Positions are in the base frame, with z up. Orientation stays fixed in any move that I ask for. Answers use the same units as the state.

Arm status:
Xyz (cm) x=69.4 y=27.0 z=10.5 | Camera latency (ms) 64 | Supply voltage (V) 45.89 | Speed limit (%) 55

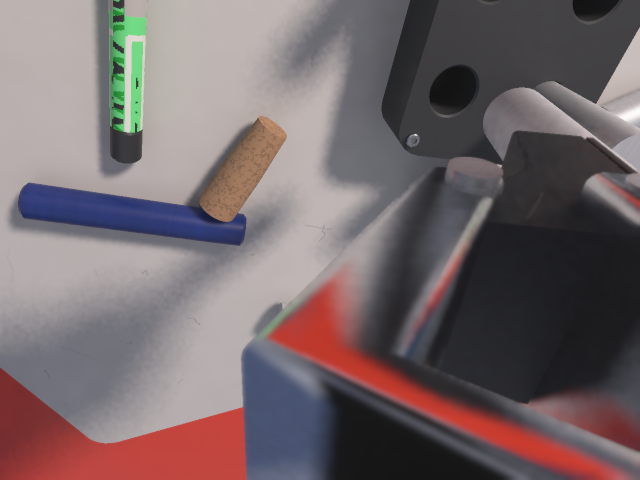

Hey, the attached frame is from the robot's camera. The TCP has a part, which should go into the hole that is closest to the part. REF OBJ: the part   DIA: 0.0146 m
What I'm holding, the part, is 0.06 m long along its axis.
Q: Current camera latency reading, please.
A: 64 ms

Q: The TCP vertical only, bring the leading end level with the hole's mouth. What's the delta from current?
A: x=0.0 y=0.0 z=-3.5

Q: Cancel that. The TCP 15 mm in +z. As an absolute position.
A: x=69.4 y=27.0 z=12.0
